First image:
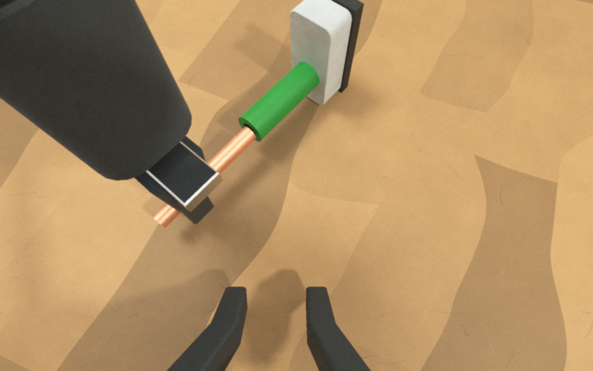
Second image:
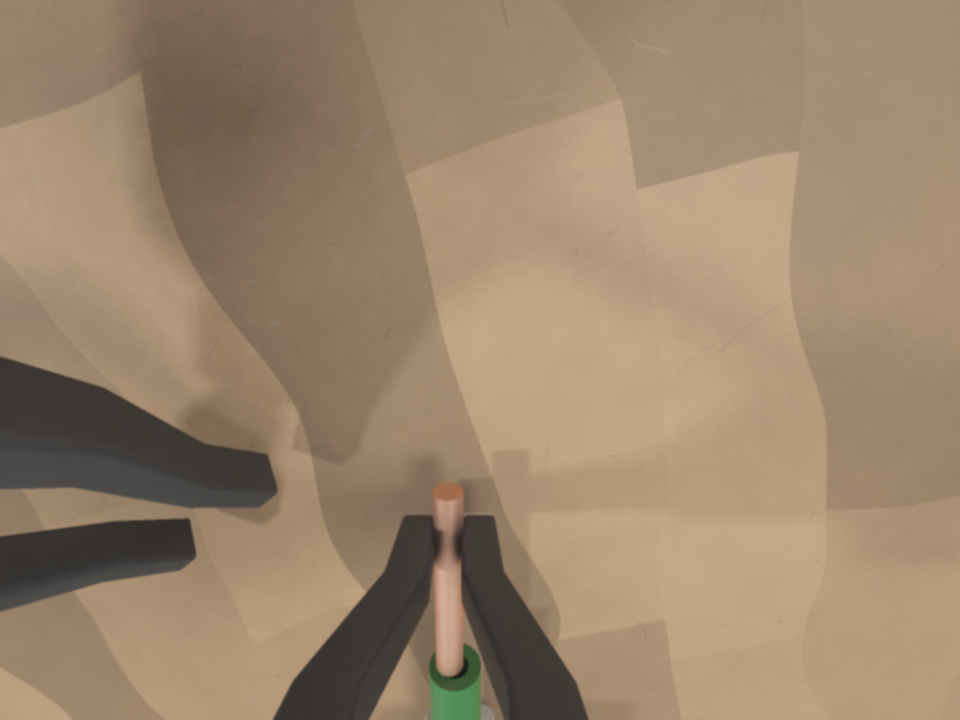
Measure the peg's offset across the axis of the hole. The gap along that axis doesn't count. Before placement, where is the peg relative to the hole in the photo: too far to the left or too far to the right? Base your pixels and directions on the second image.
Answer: It's too far to the left.

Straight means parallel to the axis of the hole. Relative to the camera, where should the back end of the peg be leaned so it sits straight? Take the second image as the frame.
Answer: Toward the camera

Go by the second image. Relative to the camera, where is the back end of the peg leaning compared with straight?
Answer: Away from the camera

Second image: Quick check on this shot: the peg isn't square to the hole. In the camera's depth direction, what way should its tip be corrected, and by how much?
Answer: Away from the camera, 3°
